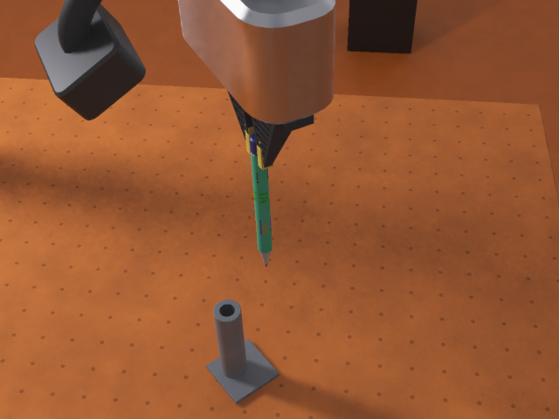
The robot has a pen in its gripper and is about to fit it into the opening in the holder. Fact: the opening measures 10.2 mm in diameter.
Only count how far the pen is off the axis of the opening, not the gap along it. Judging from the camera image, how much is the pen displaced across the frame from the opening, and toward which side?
29 mm toward the right
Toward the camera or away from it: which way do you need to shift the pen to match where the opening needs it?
Toward
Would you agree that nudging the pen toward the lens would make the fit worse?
No
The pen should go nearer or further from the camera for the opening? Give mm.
Nearer, 28 mm.
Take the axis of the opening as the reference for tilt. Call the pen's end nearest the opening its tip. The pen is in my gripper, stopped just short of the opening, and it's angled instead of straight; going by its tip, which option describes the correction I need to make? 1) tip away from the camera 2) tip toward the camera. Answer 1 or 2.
1
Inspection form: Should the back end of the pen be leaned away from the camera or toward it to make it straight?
The back end should be leaned 3° toward the camera.
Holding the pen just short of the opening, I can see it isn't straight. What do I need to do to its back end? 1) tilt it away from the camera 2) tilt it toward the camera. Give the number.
2
